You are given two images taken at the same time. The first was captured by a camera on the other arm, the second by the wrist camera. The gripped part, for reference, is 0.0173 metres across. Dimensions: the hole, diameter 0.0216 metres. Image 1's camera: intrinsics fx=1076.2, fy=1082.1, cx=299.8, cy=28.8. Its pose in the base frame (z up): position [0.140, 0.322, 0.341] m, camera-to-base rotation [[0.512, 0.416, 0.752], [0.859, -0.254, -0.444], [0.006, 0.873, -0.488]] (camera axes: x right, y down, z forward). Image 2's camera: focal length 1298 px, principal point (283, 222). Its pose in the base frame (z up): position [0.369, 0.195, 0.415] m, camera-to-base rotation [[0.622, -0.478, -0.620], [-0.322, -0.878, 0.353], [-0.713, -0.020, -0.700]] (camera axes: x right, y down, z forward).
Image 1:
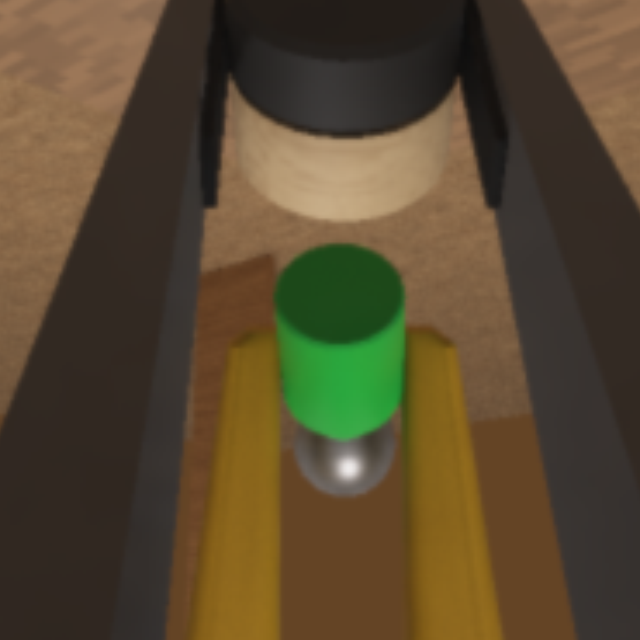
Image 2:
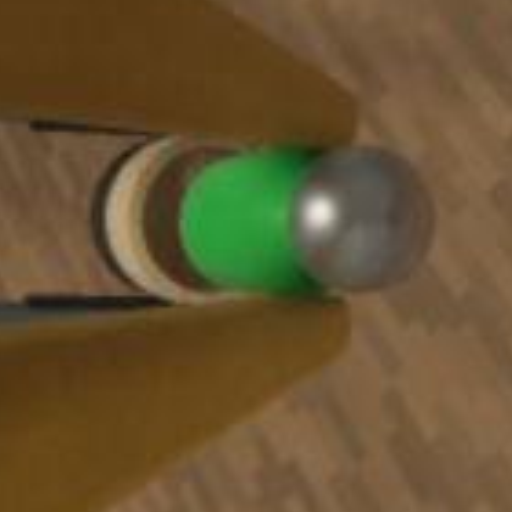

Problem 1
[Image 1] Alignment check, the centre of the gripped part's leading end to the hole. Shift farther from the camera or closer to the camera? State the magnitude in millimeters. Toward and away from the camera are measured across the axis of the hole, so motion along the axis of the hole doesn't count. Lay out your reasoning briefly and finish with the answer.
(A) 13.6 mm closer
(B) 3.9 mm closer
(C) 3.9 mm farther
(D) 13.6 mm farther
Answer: Image 1: leading end at (339, 291), hole at (341, 139)
Image 2: leading end at (243, 223), hole at (212, 220)
Let g be the gap along the axis, d the offset away from image 1's camera, and s the offset to the right in image 1
s ≈ 0.2 mm
In image 1 it looks 19.7 mm out along the axis: 0.72 g - 0.7 d = 19.7
In image 2 it looks 3.9 mm out along the axis: 0.32 g + 0.94 d - 0.08 s = 3.9
Solving: g = 23.6 mm, d = -3.9 mm
Answer: C

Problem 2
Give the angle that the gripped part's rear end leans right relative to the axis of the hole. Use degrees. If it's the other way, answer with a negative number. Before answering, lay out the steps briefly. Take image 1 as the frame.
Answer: Leading end at (339, 291)
30 mm back along its center line: (343, 420)
If it were straight, that would be at (336, 420)
The difference has a component of 7.1 px right
At about 6.76 px/mm, that's 7.1 / 6.76 = 1.1 mm
Its rear end leans asin(1.1 / 30) = 2° that way, so its leading end points left
Answer: 2
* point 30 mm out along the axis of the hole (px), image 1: (338, 297)
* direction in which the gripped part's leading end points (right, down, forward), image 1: [-0.04, -0.78, -0.62]
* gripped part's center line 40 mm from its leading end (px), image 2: (381, 218)
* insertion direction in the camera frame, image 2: [-0.37, -0.02, 0.93]
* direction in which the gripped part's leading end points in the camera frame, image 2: [-0.37, 0.01, 0.93]
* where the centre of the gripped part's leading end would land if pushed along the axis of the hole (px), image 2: (186, 219)
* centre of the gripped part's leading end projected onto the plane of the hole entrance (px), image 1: (342, 163)

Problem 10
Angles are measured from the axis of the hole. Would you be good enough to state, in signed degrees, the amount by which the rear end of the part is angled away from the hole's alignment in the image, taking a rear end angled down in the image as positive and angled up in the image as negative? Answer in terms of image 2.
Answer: -2°

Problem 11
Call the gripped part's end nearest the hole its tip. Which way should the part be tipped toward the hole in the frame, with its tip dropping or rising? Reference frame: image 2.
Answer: rising
